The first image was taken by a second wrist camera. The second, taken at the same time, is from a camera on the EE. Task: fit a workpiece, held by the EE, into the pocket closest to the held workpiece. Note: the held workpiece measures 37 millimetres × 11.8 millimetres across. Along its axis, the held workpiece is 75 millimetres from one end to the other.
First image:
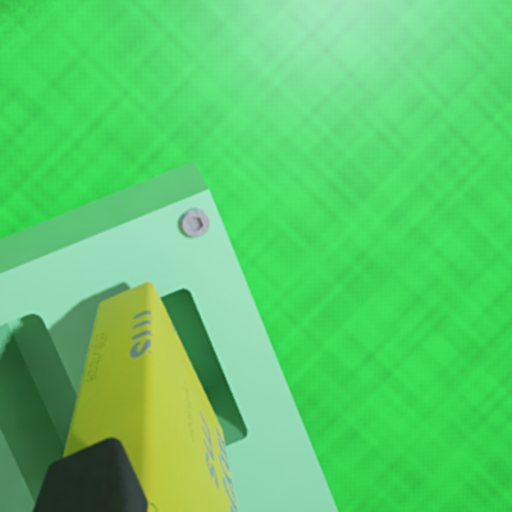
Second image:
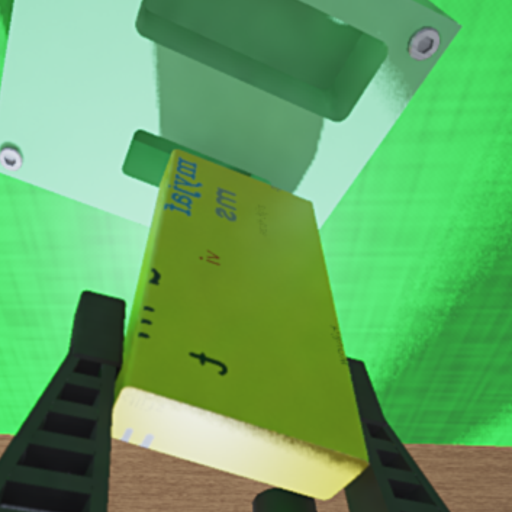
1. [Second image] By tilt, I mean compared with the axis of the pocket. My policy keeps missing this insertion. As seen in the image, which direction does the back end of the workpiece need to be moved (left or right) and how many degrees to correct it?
Right, 2.3 degrees

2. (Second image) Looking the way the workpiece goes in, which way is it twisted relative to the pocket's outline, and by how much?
Counterclockwise, 1.9°

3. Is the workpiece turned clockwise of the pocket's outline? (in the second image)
No.

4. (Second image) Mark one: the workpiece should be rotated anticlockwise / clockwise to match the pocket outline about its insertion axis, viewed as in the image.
clockwise

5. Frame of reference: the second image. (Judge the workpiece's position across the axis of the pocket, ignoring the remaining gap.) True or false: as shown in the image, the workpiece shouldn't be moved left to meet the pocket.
False

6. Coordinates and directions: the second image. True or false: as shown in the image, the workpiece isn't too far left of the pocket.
True

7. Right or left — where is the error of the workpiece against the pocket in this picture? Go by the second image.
Right
